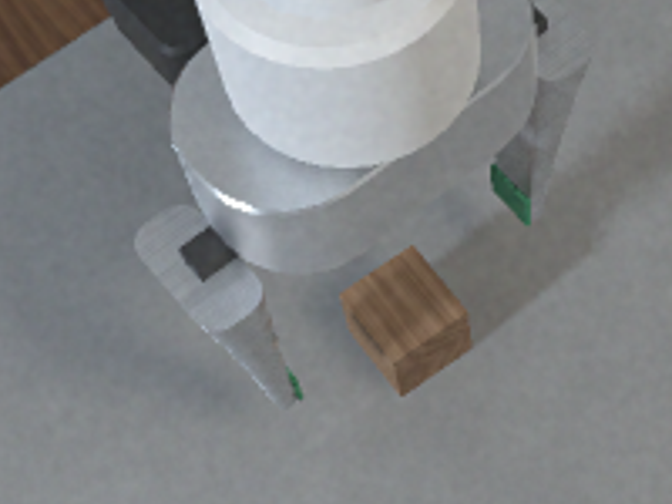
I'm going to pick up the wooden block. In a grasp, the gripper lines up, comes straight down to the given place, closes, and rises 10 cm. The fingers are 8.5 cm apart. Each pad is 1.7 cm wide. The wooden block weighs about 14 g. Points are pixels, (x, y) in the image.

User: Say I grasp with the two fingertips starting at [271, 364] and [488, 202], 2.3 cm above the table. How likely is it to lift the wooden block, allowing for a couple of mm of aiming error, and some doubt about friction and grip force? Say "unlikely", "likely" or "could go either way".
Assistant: likely
